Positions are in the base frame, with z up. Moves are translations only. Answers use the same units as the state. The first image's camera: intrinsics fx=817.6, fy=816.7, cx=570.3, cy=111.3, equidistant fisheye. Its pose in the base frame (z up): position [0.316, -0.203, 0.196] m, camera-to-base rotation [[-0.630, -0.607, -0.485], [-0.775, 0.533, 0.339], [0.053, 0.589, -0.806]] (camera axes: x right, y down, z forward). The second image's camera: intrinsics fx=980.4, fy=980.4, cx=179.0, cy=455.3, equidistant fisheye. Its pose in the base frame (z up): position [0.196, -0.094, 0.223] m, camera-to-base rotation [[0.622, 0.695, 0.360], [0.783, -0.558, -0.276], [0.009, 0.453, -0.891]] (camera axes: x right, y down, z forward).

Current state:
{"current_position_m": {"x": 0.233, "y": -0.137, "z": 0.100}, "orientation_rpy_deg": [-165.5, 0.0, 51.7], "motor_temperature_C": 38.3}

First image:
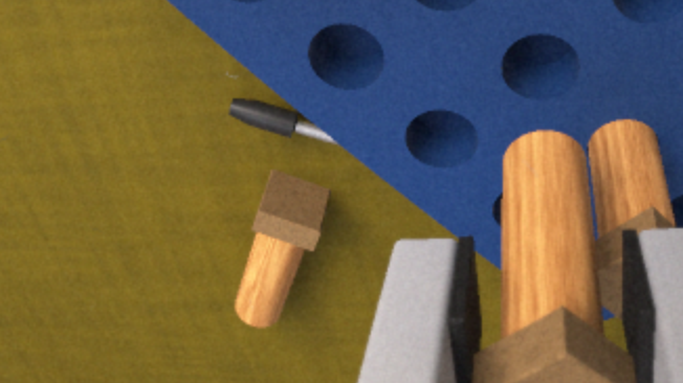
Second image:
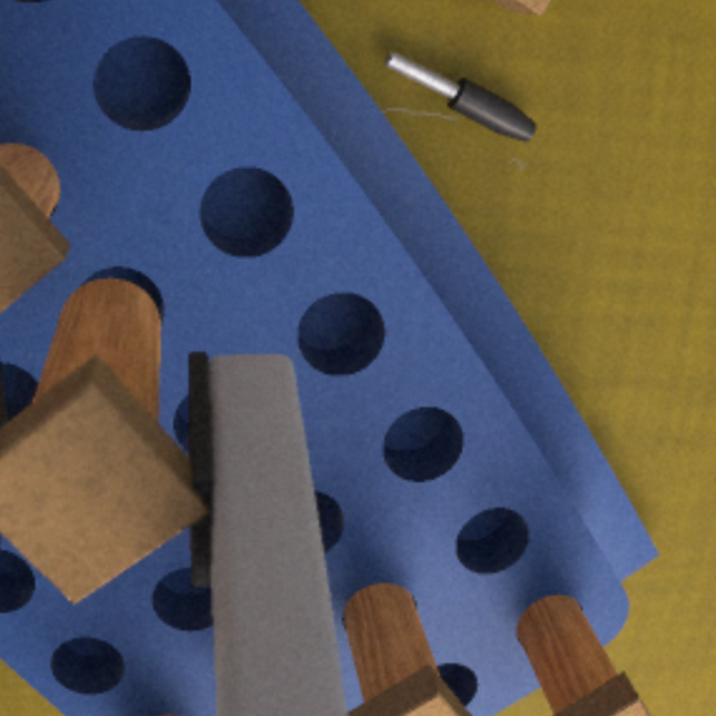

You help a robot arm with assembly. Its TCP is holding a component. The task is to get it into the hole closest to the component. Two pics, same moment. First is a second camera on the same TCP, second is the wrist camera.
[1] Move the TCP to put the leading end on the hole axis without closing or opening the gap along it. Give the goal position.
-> {"x": 0.238, "y": -0.141, "z": 0.100}

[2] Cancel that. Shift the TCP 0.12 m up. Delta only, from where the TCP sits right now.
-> {"x": 0.000, "y": 0.000, "z": 0.120}
